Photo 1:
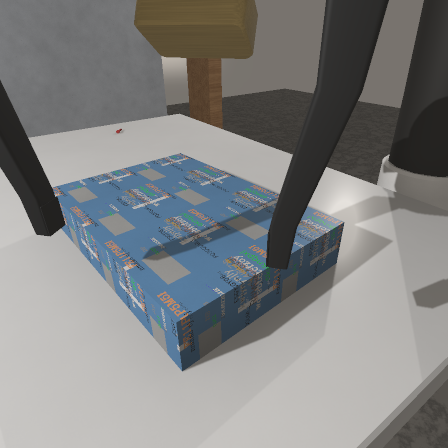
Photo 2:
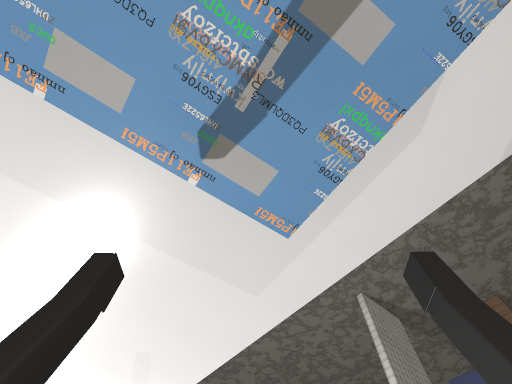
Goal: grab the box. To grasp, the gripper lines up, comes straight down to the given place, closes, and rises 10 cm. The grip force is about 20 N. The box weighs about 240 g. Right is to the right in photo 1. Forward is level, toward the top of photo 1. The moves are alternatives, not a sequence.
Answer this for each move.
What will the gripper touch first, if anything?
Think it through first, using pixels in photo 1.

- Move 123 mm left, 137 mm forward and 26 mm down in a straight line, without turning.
Path of the gripper's tip: [155, 243] to [43, 181]
Height above the table: 67 mm to 41 mm
Nothing is in the way.
Answer: Nothing

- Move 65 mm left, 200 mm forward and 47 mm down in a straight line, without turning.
Path of the gripper's tip: [155, 243] to [132, 175]
Height above the table: 67 mm to 20 mm
After 148 mm, a finger hits the box at [87, 179].
Answer: The box

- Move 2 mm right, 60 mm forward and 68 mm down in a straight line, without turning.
Path of the gripper's tip: [155, 243] to [184, 276]
Height above the table: 67 mm to -1 mm
After 43 mm, a finger hits the box at [262, 269].
Answer: The box
